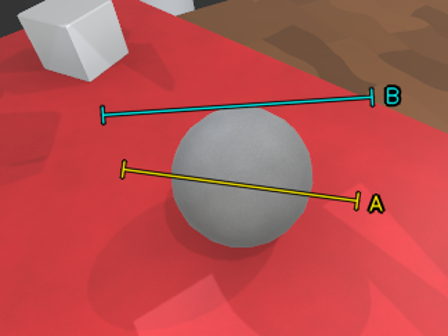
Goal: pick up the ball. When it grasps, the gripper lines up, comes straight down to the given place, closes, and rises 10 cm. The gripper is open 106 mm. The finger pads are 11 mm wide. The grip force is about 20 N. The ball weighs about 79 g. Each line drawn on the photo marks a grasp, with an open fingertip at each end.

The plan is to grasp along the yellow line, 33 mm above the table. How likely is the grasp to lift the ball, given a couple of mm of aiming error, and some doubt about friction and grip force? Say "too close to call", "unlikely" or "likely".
likely
